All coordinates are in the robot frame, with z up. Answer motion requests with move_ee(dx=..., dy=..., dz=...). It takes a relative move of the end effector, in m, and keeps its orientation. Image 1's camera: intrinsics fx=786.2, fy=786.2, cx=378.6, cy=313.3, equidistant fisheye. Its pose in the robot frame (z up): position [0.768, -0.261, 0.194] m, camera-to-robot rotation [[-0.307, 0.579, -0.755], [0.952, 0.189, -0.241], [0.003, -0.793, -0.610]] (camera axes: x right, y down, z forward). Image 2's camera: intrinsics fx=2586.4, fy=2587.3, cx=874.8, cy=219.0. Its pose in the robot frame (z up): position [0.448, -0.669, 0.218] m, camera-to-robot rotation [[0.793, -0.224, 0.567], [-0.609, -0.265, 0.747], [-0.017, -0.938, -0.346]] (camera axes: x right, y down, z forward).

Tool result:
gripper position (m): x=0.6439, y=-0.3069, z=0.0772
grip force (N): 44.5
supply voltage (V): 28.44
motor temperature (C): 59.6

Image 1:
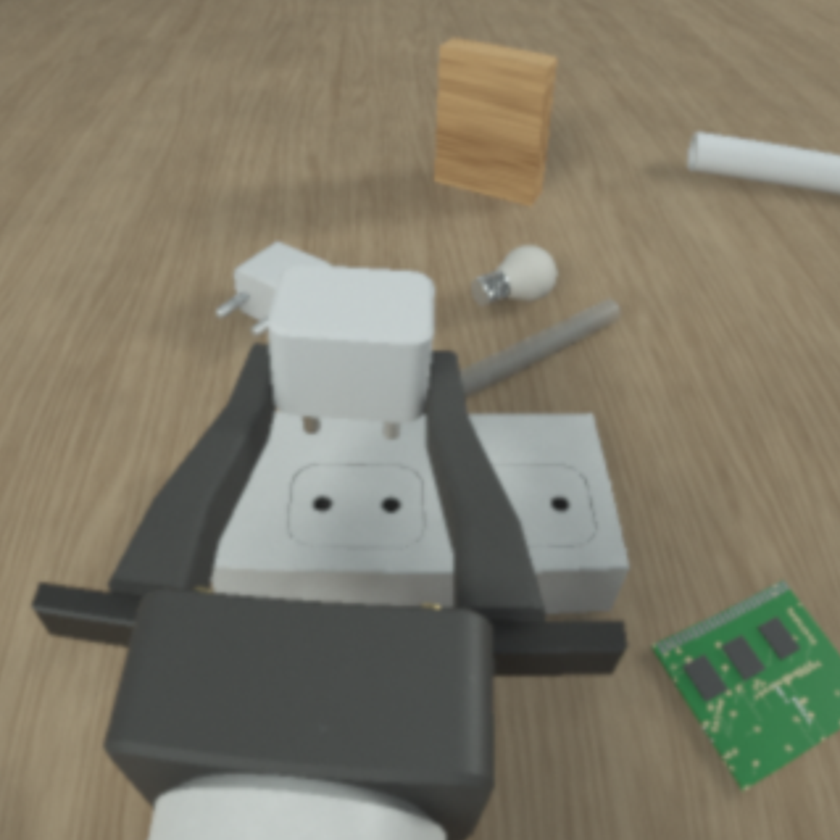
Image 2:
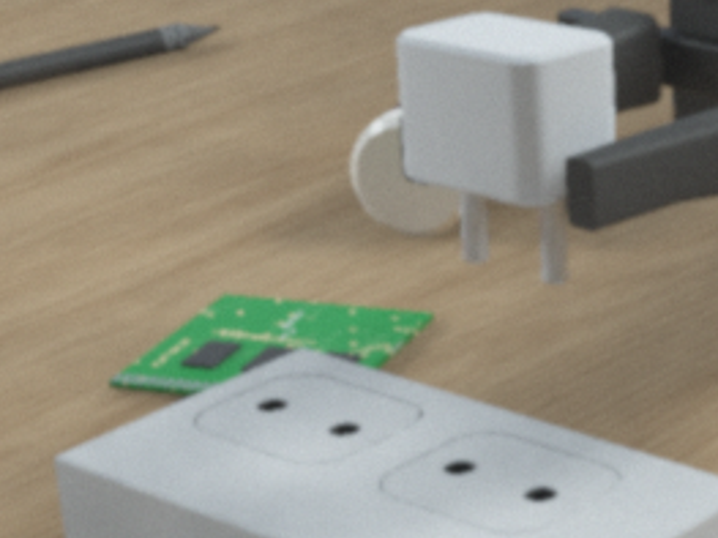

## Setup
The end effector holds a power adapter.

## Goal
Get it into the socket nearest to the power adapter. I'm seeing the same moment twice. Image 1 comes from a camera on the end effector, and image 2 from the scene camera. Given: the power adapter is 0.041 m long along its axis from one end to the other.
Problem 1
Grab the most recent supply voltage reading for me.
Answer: 28.44 V
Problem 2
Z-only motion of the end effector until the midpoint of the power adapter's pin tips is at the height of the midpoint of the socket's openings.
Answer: move_ee(dx=0.0000, dy=0.0000, dz=-0.0365)
